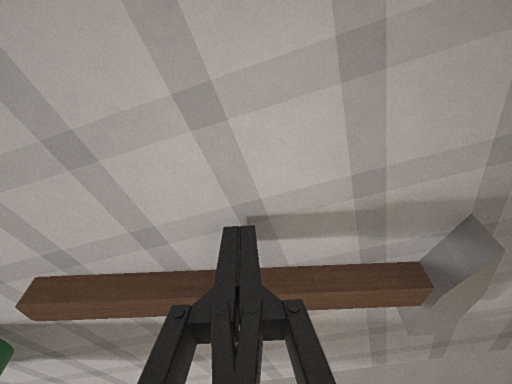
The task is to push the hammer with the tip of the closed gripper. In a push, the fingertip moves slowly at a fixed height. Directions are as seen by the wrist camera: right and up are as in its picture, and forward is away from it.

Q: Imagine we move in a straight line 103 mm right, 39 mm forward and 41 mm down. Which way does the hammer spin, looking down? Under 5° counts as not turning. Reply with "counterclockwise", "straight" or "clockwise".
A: counterclockwise
